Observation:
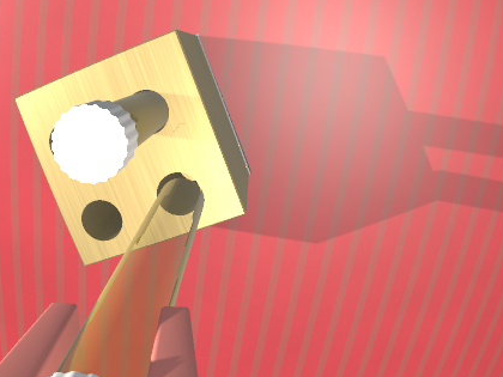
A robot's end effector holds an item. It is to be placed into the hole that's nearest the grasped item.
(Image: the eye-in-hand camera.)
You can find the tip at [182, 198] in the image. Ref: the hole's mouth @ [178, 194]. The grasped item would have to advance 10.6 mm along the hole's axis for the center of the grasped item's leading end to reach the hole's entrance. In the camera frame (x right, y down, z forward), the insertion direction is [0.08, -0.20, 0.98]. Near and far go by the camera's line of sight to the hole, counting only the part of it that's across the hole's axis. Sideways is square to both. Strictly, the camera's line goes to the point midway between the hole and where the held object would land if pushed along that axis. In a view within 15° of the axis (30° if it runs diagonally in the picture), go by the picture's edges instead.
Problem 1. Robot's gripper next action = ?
Swing the item's rear end 2° towards the camera, pivoting on its tip. Move the item 0.0015 m left and 0.0027 m away from the camera. Then push it straight in.
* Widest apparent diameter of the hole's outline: 45 px
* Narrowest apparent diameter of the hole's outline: 42 px
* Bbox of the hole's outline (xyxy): [156, 172, 201, 215]
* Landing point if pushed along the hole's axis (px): [187, 188]
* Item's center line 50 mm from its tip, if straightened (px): [145, 272]
